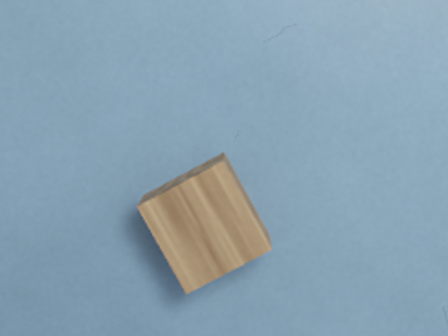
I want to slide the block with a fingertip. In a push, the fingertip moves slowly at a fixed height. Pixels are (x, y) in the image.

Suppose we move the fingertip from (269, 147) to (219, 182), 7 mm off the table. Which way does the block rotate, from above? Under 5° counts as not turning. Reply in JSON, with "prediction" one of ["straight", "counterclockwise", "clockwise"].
{"prediction": "counterclockwise"}
